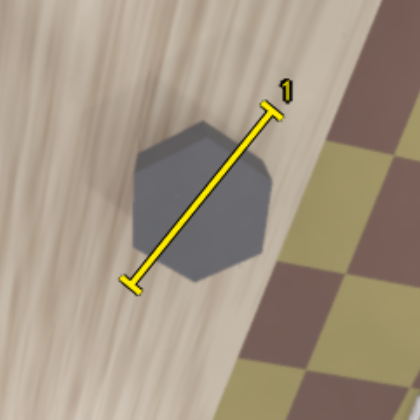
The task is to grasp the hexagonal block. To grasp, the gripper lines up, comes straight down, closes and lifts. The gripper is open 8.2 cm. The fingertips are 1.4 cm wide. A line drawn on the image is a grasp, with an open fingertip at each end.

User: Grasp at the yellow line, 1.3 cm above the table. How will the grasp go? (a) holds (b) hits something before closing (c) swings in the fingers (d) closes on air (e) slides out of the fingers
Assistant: a
